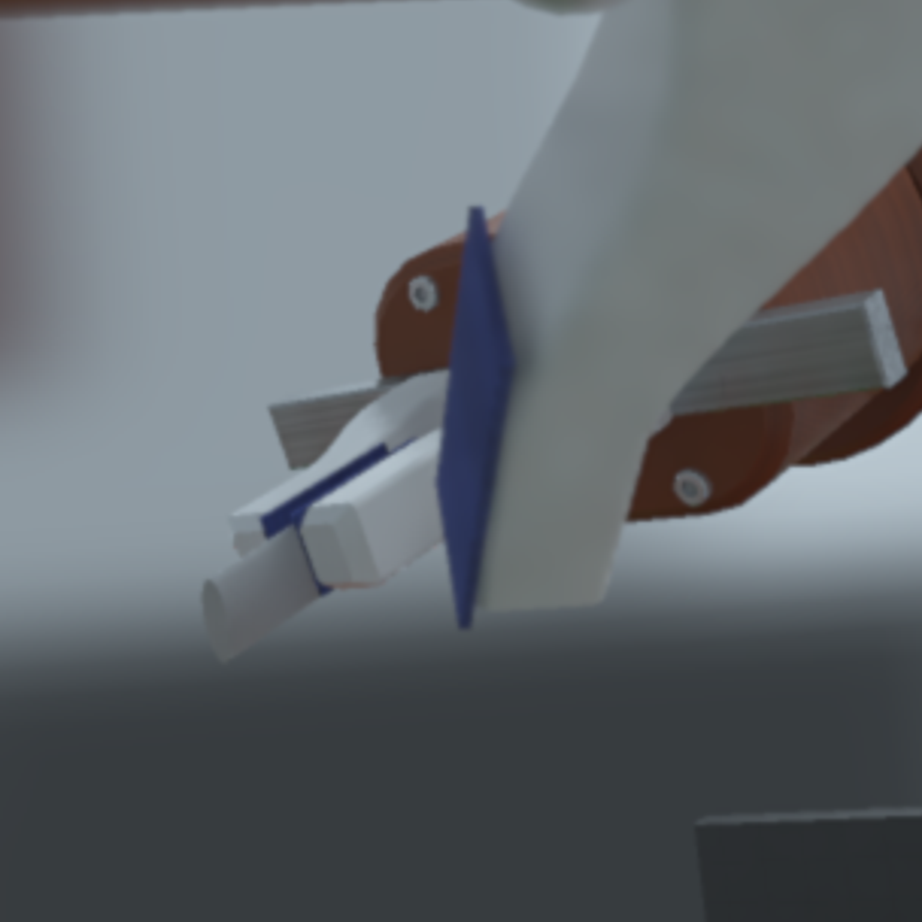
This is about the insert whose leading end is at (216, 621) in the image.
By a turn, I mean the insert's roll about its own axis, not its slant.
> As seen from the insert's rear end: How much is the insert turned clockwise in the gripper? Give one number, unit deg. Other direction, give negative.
-15
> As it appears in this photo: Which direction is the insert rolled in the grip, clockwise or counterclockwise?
clockwise
